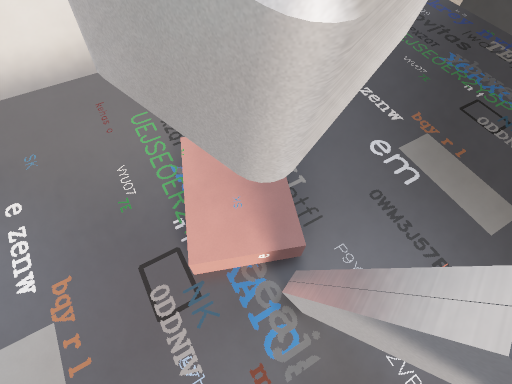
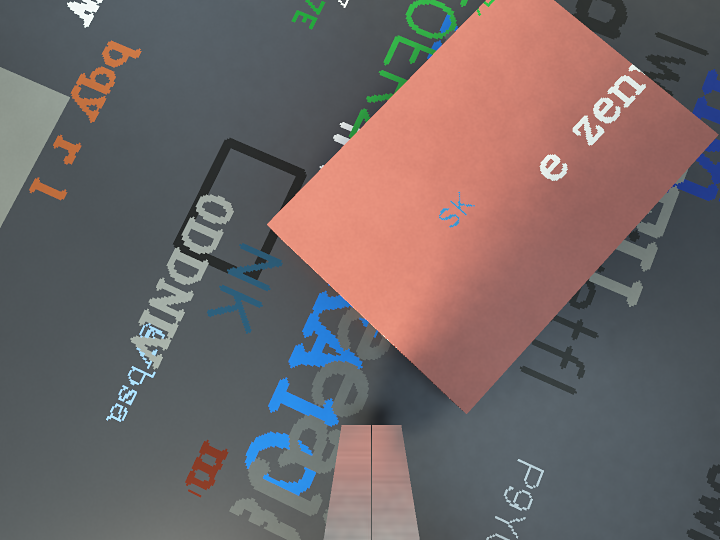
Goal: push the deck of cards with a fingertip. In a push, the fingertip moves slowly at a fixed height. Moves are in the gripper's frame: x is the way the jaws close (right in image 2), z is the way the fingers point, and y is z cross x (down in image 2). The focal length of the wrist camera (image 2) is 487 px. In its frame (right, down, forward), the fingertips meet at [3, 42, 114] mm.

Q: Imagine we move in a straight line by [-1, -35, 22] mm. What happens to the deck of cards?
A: It slides, and turns clockwise by about 15° (seen from above).
